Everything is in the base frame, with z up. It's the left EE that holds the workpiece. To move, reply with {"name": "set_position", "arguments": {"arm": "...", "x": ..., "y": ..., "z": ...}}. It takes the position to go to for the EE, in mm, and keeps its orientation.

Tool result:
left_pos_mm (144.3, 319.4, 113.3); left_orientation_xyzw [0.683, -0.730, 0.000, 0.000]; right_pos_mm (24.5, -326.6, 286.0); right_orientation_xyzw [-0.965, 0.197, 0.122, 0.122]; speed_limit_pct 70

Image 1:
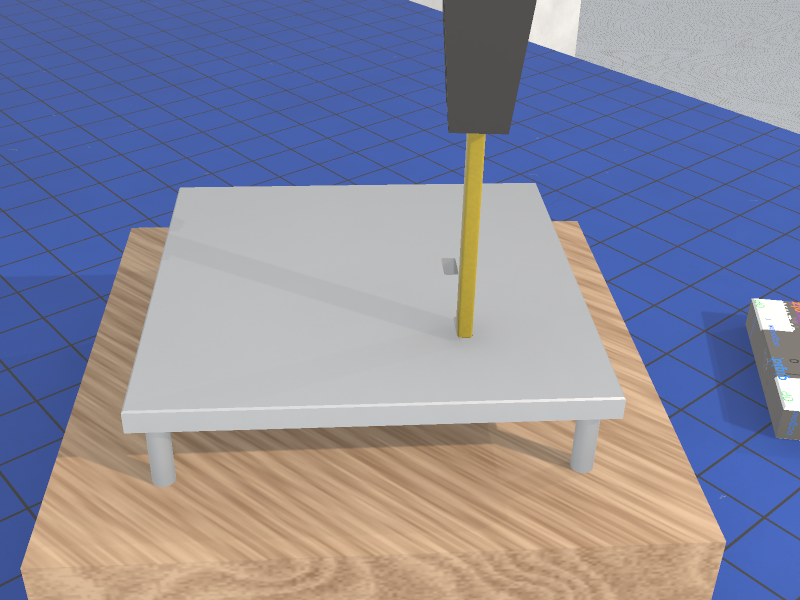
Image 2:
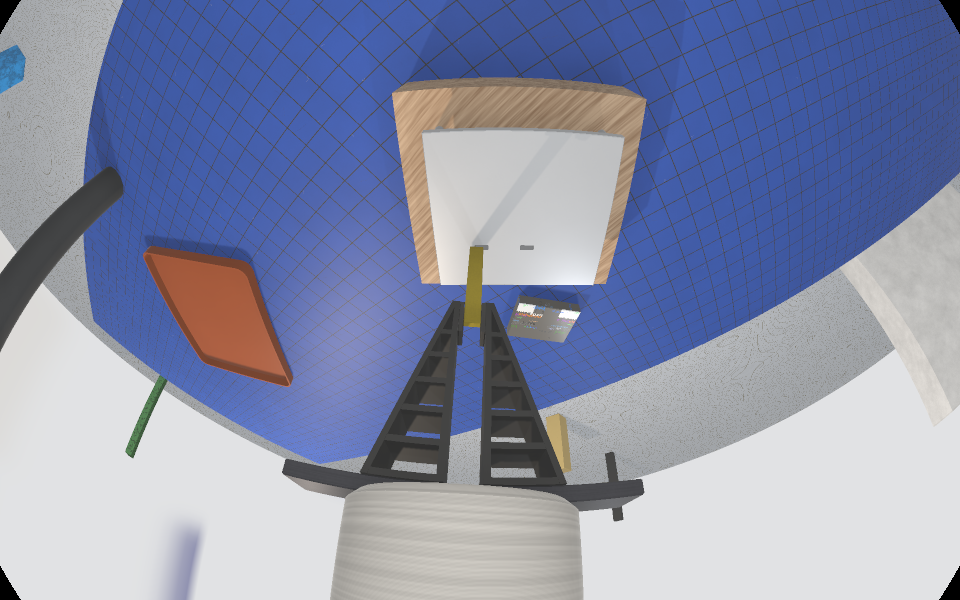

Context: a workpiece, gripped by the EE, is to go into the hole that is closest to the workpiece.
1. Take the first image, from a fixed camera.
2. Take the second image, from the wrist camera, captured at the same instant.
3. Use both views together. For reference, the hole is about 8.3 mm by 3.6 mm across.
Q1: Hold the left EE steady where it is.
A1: {"name": "set_position", "arguments": {"arm": "left", "x": 144.3, "y": 319.4, "z": 113.3}}

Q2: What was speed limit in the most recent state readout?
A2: 70%
